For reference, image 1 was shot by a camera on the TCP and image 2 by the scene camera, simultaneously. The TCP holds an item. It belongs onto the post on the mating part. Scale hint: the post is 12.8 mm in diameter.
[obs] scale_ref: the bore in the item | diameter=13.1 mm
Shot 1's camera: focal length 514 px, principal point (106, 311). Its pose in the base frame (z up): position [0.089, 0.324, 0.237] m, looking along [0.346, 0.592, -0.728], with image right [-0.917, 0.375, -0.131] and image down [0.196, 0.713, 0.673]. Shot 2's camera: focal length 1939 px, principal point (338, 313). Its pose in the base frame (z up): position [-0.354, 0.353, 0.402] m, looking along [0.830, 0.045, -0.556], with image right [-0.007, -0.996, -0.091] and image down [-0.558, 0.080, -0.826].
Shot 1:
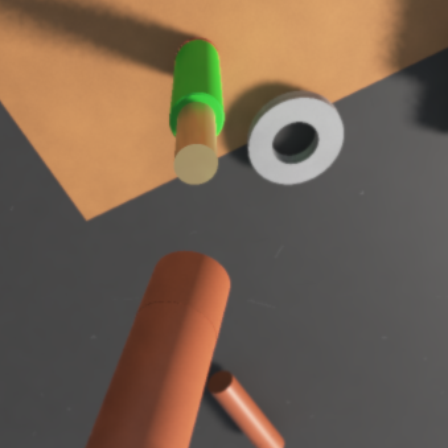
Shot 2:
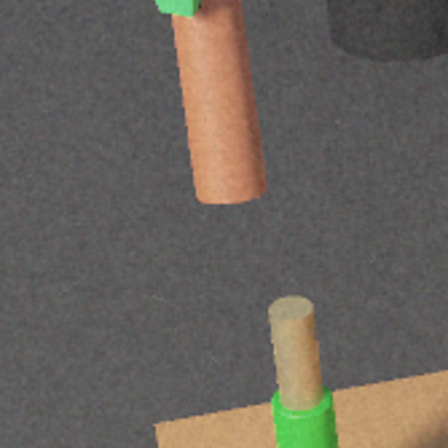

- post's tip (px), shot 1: (195, 164)
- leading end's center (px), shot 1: (191, 279)
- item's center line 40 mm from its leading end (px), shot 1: (149, 409)
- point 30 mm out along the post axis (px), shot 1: (194, 220)
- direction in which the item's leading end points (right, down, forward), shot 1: [0.32, -0.71, 0.62]
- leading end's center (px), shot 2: (232, 193)
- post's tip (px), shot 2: (290, 308)
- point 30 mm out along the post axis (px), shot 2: (279, 219)
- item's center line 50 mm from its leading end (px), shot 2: (207, 17)
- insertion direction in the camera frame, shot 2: [0.09, 0.83, 0.56]
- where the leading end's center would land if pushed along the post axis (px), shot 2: (247, 303)
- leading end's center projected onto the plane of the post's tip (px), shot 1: (192, 204)

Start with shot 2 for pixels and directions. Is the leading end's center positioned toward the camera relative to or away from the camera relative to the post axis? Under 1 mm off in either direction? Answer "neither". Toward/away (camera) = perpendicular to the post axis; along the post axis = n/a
away

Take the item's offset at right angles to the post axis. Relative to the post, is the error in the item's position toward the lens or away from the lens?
Away from the lens

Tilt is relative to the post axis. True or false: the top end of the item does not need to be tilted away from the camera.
True

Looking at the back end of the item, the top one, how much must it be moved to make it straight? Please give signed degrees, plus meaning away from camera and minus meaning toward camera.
-12.7°

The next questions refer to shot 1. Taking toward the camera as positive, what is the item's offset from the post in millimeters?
-13.3 mm

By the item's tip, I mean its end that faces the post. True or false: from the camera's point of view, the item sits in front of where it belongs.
False
